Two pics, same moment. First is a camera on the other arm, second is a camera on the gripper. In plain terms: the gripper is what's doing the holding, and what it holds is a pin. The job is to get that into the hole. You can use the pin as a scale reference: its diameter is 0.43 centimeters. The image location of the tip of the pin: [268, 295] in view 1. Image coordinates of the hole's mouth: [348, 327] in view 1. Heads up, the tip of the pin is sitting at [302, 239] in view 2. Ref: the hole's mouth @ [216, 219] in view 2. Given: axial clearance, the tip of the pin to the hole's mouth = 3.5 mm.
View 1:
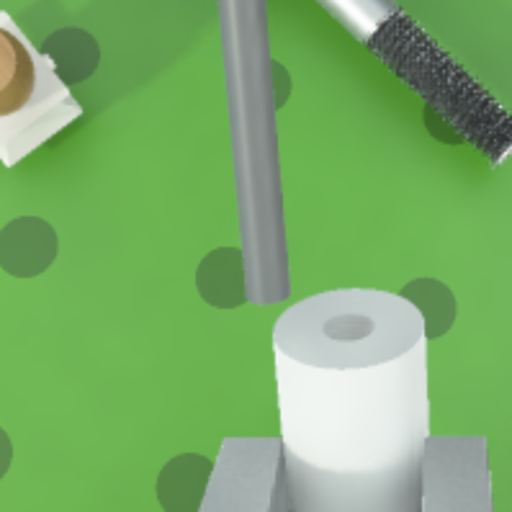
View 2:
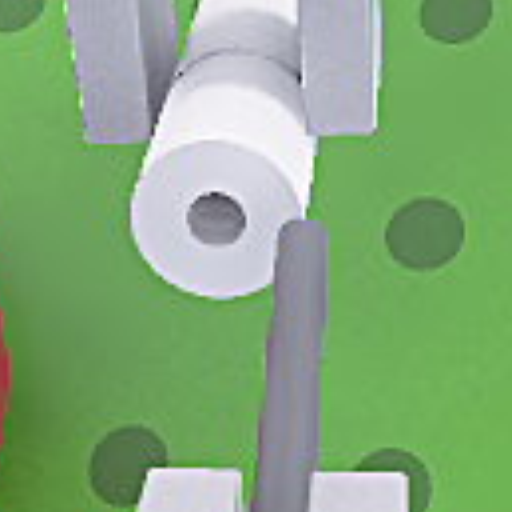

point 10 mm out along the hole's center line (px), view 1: [342, 235]
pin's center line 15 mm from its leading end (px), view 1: [255, 147]
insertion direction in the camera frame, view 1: [0.05, 0.93, 0.36]
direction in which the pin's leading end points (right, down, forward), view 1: [0.06, 0.97, 0.25]
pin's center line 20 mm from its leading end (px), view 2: [290, 396]
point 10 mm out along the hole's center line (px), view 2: [201, 278]
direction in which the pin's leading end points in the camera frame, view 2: [0.07, -0.41, 0.91]
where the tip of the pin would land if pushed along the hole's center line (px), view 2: [306, 219]
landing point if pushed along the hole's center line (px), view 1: [271, 326]

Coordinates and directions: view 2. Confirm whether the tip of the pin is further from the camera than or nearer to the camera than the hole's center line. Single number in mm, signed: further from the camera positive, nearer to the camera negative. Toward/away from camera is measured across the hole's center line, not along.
-2

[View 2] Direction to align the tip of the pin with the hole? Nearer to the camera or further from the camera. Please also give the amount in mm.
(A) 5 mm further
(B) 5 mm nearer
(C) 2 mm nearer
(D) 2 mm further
D

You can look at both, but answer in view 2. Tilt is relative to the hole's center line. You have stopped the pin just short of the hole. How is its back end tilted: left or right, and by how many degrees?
Right, 2.9°

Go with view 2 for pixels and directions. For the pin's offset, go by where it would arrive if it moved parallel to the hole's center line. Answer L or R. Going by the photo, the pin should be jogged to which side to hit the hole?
L

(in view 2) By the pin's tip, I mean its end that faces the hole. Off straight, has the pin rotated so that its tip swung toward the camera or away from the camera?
Toward the camera

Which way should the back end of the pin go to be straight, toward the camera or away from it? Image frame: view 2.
Toward the camera, by 5.9°.
